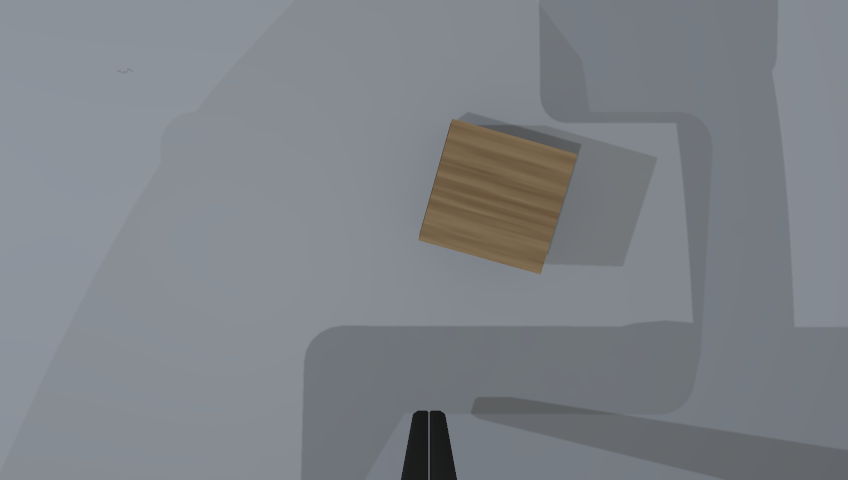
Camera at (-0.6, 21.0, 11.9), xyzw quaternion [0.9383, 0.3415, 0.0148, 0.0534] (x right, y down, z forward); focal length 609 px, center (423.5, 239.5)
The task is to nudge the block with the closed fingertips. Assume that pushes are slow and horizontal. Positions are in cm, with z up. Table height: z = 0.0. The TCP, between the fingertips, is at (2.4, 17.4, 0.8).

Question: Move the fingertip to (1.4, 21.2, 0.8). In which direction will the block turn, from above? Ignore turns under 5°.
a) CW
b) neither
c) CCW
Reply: c

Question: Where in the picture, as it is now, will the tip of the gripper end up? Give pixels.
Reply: (523, 236)

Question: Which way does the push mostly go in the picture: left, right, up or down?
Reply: up

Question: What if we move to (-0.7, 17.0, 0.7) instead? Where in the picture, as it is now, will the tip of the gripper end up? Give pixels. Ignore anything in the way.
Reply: (290, 336)

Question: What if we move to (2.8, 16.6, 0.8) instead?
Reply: (418, 466)

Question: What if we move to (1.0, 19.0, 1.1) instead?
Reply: (427, 317)

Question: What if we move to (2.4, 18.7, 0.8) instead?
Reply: (471, 370)
